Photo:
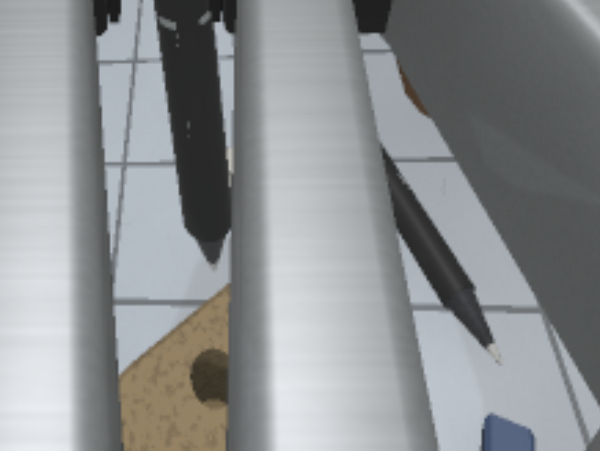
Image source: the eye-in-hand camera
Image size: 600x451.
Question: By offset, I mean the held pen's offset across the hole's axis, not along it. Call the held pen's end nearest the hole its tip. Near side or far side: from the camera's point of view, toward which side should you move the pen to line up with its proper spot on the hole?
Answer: Near side
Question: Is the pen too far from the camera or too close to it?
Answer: Too far from the camera, by 4.3 mm.
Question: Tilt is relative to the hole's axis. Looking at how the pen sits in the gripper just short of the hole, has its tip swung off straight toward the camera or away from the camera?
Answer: Its tip has swung 7° toward the camera.
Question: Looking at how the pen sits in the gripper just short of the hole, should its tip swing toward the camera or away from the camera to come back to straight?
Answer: Its tip should swing 7° away from the camera.
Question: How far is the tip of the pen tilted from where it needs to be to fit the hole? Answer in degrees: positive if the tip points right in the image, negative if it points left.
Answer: +4°
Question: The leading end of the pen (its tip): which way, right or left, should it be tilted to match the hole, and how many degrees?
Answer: Left, 4°
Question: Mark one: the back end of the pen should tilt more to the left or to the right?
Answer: right
